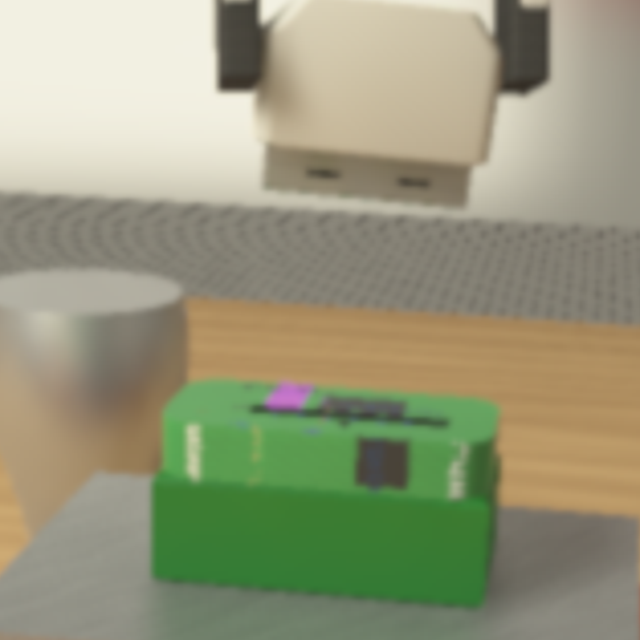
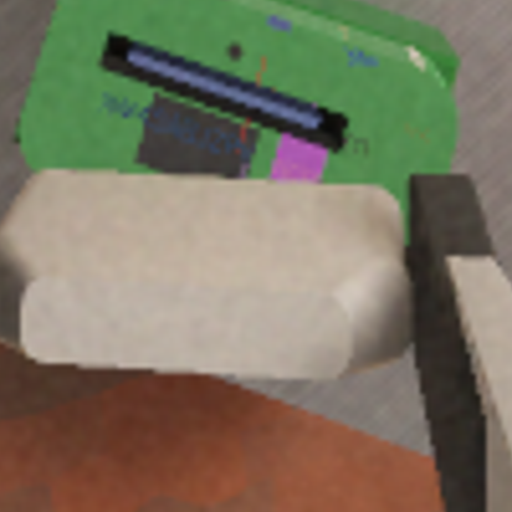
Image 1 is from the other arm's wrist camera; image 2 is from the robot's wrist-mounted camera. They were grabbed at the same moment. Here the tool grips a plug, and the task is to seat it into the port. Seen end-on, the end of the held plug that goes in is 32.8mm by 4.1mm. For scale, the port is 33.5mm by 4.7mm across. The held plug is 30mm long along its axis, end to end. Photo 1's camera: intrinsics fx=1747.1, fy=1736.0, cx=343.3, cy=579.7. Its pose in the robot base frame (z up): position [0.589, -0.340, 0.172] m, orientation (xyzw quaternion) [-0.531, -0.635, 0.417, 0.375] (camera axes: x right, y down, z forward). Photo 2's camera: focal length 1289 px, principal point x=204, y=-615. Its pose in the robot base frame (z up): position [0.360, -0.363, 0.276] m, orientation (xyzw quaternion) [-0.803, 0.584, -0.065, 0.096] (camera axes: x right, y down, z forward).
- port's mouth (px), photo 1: x=349, y=416
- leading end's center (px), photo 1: x=363, y=197
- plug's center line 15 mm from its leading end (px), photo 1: x=375, y=102
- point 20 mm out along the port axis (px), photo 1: x=353, y=298
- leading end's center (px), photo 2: x=215, y=198
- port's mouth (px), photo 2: x=223, y=91
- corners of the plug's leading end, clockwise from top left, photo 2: x=61, y=168, x=373, y=184, x=374, y=229, x=59, y=212
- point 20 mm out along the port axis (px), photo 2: x=224, y=144
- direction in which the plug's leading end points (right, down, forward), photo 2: [0.09, 0.26, 0.96]
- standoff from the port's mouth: 36.3 mm
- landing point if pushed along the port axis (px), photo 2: x=215, y=92
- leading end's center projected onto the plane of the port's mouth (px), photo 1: x=355, y=415
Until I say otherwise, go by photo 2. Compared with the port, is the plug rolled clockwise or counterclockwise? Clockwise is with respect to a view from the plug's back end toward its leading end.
counterclockwise
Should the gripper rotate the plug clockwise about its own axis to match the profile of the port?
yes
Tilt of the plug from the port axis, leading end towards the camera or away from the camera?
away
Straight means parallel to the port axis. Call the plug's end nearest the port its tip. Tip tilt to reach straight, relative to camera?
1.7° toward the camera.
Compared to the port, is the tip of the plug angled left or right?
Right.
